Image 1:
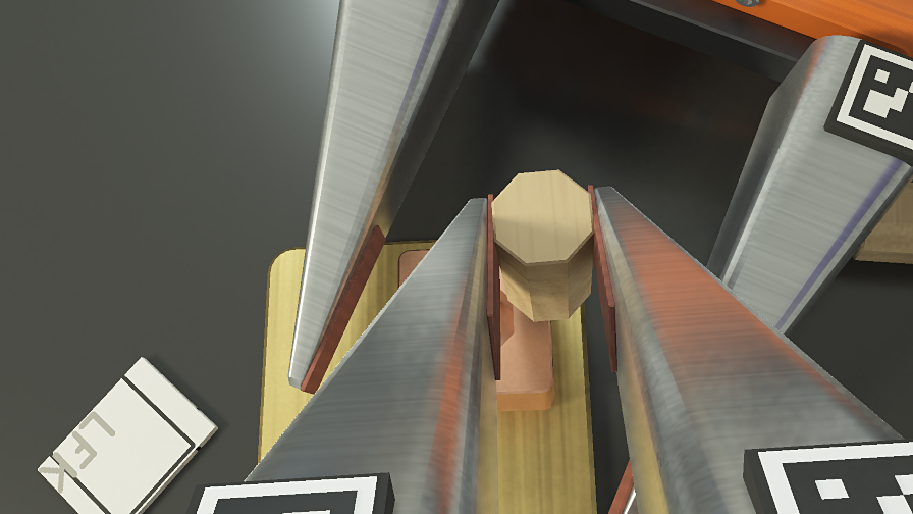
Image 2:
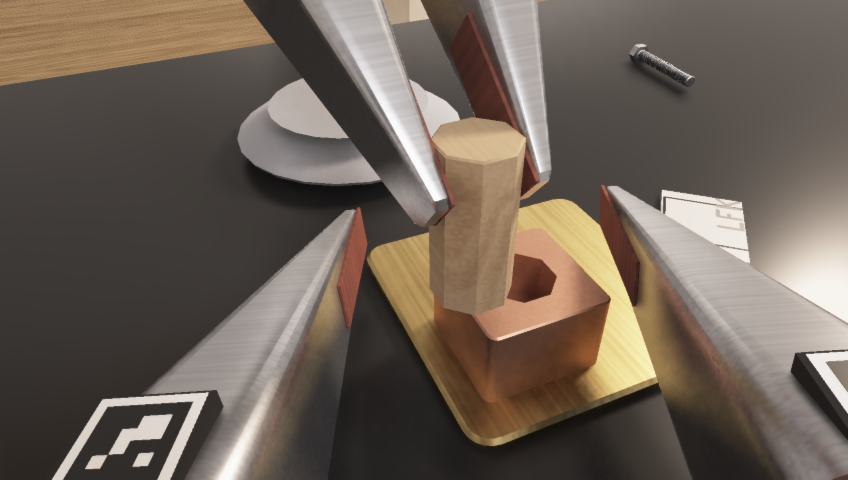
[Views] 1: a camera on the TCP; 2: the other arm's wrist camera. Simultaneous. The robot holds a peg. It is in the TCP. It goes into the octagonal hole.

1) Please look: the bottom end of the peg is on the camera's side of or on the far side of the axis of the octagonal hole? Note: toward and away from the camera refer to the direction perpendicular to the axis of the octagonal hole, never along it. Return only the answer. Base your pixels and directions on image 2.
camera's side

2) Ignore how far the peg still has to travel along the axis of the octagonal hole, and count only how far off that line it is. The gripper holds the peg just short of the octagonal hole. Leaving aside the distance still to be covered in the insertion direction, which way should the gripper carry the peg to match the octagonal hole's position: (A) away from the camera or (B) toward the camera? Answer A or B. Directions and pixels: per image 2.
A

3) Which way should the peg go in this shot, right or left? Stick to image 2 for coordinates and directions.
It should go right.

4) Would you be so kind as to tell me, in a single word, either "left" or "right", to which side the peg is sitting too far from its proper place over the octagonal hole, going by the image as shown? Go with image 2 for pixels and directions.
left

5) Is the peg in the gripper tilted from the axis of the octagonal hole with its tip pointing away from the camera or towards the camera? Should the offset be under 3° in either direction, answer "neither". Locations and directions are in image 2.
neither
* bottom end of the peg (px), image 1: x=547, y=281
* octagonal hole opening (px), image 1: x=473, y=318
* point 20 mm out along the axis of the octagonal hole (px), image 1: x=461, y=288
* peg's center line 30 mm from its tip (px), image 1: x=543, y=224
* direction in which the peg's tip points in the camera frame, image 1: [0.11, 0.32, 0.94]
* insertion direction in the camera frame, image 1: [0.11, 0.32, 0.94]
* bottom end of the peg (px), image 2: x=470, y=287
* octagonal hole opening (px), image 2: x=519, y=276
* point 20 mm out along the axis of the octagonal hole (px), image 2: x=527, y=201
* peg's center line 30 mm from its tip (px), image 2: x=476, y=157
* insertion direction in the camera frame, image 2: [0.01, 0.80, 0.60]
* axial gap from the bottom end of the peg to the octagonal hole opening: 6.0 mm
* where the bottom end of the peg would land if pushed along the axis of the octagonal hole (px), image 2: x=469, y=309
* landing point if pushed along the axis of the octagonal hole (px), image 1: x=548, y=290

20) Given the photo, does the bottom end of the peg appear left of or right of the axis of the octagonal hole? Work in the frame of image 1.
right

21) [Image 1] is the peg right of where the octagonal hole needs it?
yes
